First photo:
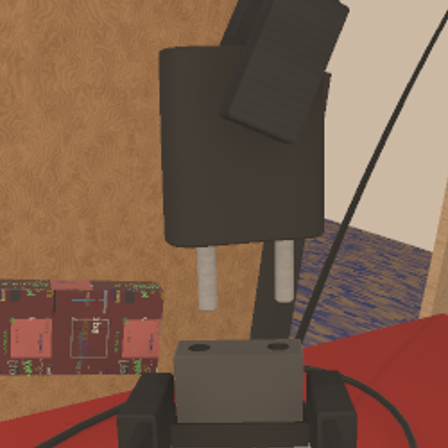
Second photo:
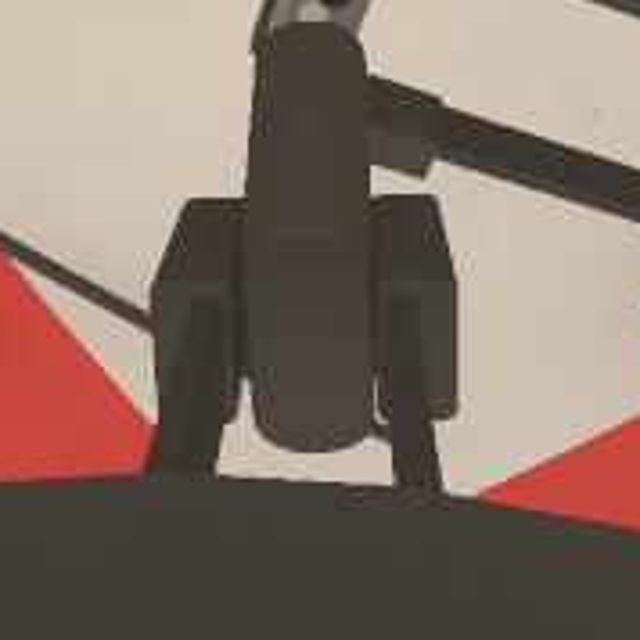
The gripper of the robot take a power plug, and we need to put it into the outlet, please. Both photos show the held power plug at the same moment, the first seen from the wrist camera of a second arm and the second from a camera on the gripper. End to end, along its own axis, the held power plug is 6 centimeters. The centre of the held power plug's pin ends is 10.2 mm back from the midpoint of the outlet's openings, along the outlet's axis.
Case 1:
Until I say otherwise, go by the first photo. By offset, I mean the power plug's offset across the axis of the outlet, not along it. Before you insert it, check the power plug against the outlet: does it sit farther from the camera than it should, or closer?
Farther
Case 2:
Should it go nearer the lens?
Yes
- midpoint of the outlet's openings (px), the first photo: x=238, y=347
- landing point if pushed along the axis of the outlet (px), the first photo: x=247, y=345
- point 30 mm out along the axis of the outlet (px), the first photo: x=235, y=223
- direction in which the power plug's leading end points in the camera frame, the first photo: [0.01, 0.94, 0.33]
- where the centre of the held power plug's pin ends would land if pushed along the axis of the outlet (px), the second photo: x=315, y=30
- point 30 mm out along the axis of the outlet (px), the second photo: x=315, y=160
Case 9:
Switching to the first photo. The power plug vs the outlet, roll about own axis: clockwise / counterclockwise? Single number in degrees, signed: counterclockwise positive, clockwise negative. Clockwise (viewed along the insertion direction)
19
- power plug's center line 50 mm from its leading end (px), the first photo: x=243, y=90
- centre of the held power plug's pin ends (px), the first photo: x=247, y=305
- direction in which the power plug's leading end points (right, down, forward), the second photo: [-0.04, -0.58, 0.81]
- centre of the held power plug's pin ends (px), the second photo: x=314, y=66
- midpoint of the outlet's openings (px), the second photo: x=316, y=43
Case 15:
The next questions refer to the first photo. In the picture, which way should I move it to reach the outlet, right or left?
left
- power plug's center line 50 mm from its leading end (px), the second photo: x=311, y=297
